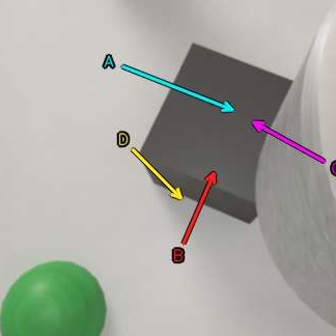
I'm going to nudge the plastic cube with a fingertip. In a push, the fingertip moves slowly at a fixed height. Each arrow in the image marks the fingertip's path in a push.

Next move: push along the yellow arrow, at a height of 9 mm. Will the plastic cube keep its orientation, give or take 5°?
No.
